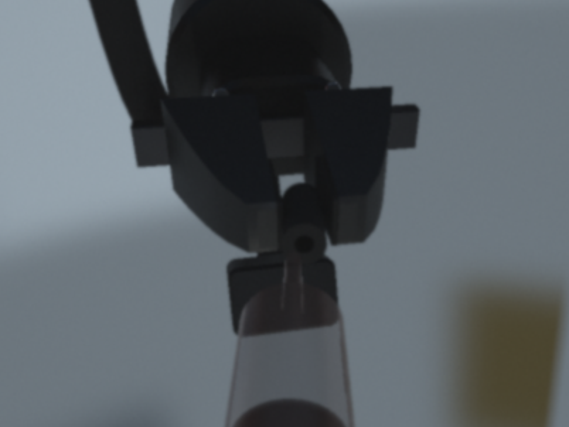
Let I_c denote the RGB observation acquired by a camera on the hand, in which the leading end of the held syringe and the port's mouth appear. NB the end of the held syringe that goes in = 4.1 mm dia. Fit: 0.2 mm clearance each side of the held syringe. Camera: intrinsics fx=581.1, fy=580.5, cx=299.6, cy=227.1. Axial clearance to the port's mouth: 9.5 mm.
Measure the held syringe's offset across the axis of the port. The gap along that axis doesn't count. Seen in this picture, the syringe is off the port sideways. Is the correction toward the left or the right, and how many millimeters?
Toward the right, 2.6 mm
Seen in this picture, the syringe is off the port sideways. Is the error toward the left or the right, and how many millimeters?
Toward the left, 2.6 mm
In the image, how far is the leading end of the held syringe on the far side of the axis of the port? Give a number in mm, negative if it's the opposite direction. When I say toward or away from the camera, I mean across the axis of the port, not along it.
-1.8
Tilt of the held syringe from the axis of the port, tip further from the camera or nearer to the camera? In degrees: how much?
Nearer, 2 deg
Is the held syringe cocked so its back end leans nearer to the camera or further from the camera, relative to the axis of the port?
Further
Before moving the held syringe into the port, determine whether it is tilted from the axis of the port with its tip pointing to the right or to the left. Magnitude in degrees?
Right, 2 deg
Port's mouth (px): [304, 244]
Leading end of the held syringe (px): [293, 258]
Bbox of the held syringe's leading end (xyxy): [285, 251, 301, 264]
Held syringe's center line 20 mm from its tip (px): [292, 315]
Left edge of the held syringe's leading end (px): [285, 258]
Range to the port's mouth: 13.2 cm
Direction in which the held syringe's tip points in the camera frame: [0.00, -0.47, 0.88]
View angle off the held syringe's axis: 31 deg
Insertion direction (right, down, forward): [-0.03, -0.44, 0.90]
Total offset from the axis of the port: 3.2 mm
